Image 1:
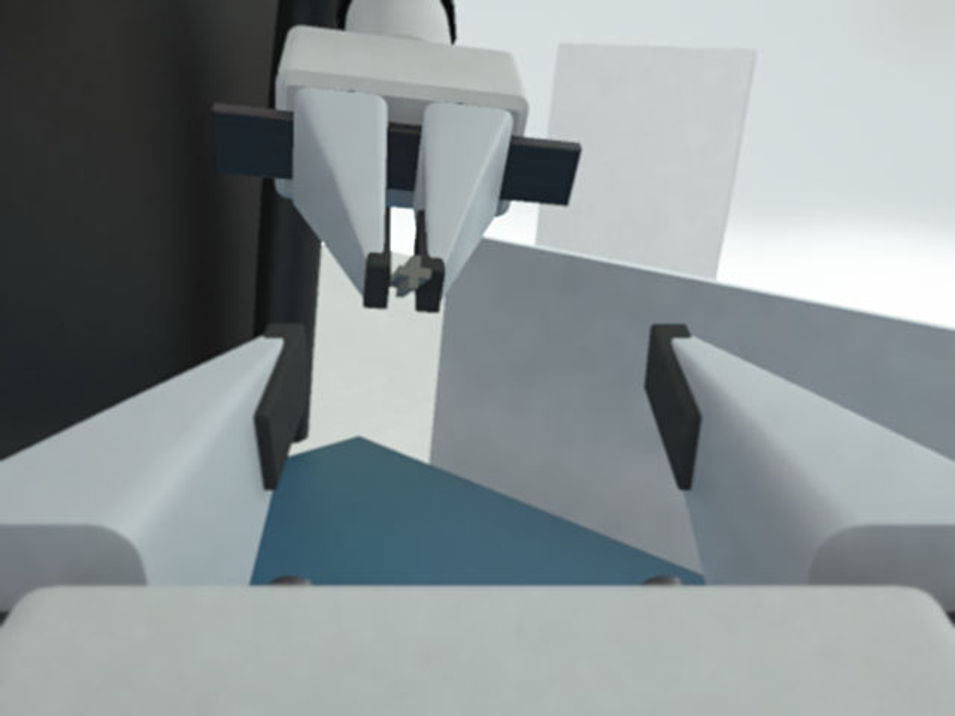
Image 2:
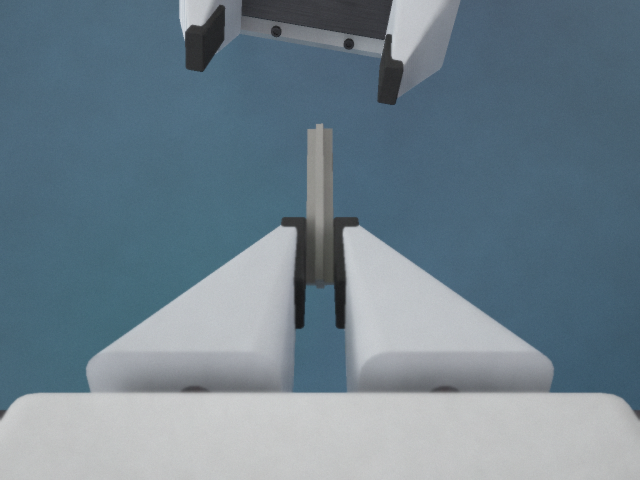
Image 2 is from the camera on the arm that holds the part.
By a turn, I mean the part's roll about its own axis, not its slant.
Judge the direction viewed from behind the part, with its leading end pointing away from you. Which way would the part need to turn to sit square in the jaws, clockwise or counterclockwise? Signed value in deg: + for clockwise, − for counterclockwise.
3
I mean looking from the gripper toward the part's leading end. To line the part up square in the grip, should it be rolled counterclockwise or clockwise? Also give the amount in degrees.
clockwise, 3 degrees
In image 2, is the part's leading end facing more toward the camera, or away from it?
away
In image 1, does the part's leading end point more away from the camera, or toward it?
toward
